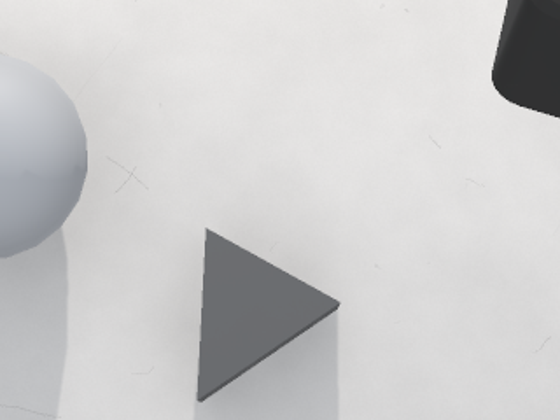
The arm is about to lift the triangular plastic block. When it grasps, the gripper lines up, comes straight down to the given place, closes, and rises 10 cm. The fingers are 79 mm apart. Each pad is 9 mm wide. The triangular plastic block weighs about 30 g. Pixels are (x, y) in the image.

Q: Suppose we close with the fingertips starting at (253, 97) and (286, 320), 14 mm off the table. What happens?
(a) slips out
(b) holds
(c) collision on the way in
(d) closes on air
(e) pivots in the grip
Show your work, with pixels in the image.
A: Way in: a finger hits the triangular plastic block at (278, 330).
Answer: c
